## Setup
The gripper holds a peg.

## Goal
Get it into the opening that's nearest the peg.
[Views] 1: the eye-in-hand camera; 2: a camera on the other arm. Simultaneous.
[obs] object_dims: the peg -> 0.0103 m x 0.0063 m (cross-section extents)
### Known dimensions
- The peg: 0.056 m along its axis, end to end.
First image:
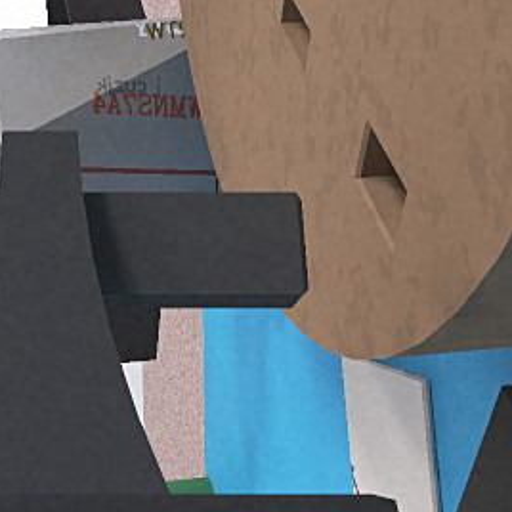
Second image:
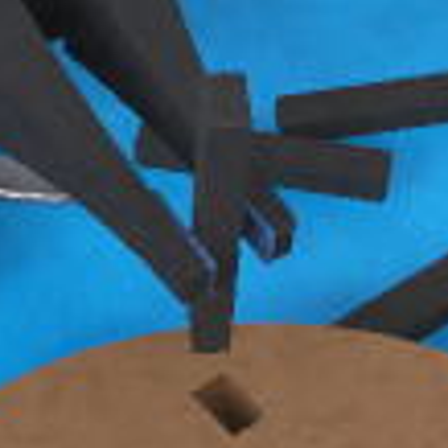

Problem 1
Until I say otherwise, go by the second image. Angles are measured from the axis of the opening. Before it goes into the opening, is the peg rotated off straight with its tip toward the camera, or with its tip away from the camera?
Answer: It's rotated with its tip away from the camera.

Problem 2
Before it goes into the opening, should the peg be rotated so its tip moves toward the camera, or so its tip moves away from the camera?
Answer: It should be rotated so its tip moves toward the camera.

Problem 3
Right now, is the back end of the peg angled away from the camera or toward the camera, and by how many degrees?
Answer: Toward the camera, 5 degrees

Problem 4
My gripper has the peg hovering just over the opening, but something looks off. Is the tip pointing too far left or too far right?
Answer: Too far left.

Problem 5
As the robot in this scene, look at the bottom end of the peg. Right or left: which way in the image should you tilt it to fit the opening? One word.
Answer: right

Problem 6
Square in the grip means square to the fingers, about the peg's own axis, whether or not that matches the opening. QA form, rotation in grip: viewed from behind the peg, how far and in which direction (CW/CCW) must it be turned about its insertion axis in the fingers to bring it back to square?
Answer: 28° CCW

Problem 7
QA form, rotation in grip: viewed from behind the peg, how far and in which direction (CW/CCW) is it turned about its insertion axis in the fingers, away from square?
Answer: 28° CW

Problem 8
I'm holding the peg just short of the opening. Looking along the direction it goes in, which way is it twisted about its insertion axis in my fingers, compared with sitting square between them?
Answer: Clockwise

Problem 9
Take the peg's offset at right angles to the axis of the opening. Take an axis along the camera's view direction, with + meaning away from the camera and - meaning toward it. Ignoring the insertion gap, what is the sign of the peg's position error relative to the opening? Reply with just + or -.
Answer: +

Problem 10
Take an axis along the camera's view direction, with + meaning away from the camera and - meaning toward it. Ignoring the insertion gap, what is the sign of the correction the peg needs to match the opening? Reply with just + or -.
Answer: -

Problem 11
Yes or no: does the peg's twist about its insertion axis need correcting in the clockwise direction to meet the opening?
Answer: No

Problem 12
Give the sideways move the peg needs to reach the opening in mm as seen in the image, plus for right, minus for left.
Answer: +3.8 mm

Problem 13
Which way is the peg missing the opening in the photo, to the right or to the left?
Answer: It's missing it to the left.

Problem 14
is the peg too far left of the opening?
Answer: yes
